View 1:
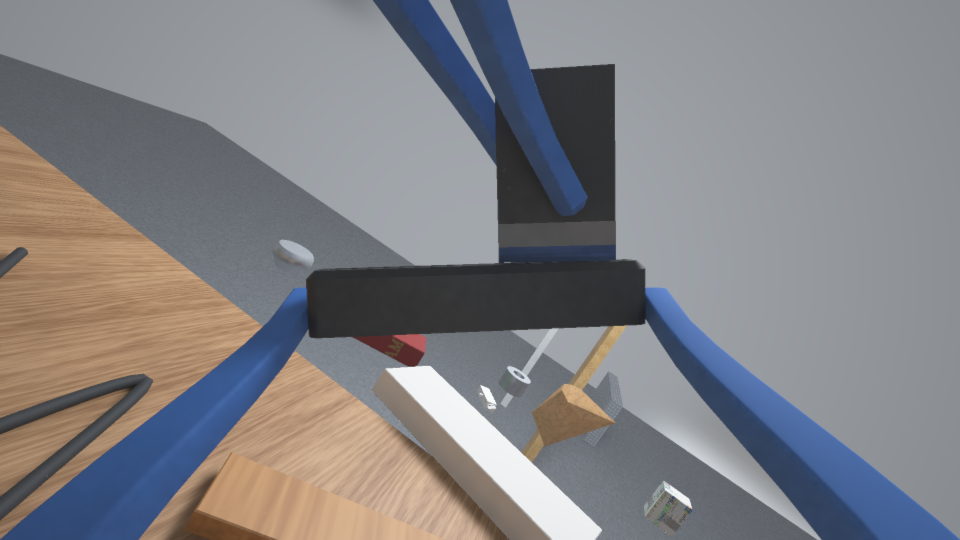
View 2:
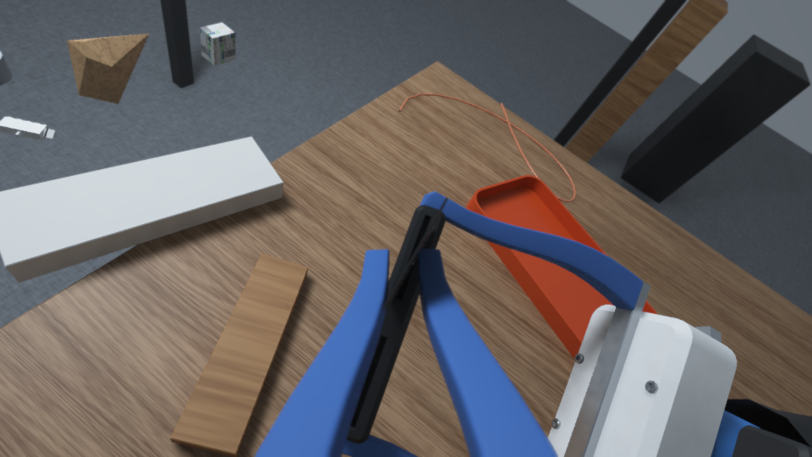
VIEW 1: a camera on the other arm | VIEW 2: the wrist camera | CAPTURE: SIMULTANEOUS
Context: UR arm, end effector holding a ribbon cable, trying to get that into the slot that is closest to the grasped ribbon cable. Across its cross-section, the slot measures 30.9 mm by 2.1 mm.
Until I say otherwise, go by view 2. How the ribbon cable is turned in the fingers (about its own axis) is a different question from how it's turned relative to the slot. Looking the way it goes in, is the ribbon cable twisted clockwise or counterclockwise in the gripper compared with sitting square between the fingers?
It's twisted clockwise in the gripper.
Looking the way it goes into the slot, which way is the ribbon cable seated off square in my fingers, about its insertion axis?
Clockwise
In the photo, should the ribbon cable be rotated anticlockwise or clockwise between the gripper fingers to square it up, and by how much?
It should be rotated 31° anticlockwise between the fingers.
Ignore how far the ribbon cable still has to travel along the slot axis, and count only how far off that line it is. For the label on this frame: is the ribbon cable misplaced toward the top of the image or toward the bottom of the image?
Bottom
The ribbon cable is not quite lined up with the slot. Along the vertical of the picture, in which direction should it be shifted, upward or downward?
Upward
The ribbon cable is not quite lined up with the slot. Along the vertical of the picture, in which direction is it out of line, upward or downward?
Downward
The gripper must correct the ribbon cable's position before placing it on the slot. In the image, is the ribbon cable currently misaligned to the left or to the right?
To the left
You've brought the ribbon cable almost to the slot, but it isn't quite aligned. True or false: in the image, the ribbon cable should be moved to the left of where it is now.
False
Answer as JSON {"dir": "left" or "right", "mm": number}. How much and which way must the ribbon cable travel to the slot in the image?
{"dir": "right", "mm": 0.8}
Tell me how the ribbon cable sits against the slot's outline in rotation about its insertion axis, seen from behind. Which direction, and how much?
Clockwise, 10 degrees
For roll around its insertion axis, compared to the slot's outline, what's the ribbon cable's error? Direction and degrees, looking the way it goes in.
Clockwise 10°
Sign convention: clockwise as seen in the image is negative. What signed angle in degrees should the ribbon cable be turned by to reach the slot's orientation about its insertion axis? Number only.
10
